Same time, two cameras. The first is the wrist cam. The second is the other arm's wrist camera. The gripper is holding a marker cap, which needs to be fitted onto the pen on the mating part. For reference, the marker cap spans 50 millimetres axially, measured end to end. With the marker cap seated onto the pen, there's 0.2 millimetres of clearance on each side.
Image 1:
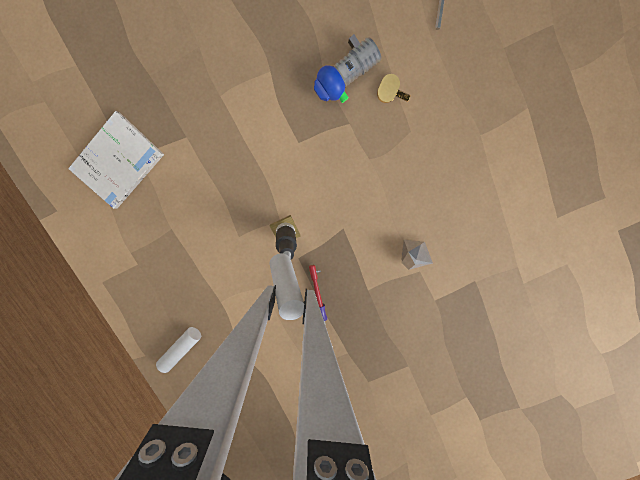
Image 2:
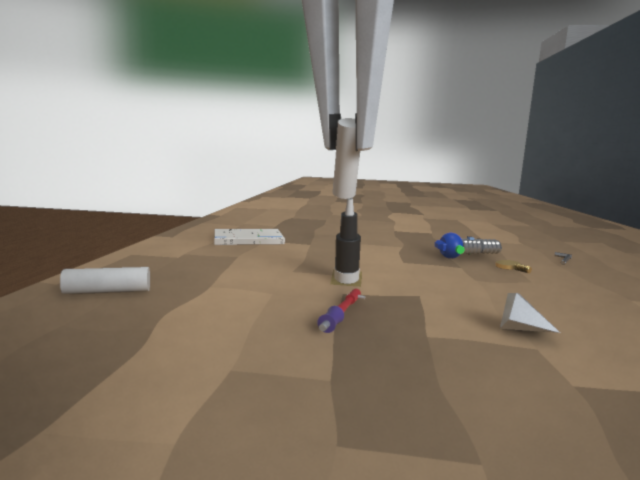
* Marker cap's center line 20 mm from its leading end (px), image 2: [346, 166]
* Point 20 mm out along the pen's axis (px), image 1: [288, 274]

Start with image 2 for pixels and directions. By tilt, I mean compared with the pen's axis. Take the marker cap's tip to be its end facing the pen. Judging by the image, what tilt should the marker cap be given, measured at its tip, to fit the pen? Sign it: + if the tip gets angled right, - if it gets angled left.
3.3°

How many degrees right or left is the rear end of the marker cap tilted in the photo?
3.3° right.
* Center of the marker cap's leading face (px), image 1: [280, 262]
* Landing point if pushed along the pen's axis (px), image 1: [280, 260]
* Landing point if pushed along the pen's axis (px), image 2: [343, 197]

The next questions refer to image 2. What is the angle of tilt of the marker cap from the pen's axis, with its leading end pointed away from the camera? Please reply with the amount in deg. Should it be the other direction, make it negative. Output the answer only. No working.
10.2

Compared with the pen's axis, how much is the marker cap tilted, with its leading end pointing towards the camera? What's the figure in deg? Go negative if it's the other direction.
-10.2
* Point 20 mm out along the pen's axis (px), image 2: [351, 170]
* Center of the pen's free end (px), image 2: [349, 198]

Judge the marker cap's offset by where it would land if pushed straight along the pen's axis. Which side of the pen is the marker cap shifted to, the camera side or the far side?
The far side, 3.0 mm.

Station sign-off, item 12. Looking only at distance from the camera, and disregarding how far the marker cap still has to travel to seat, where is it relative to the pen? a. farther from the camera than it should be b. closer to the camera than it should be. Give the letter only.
a
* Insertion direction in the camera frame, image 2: [-0.01, 0.90, 0.43]
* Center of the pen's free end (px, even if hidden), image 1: [287, 261]
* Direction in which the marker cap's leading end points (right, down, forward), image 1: [-0.24, -0.50, 0.83]
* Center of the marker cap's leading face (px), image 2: [343, 193]
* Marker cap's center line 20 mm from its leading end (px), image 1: [284, 279]
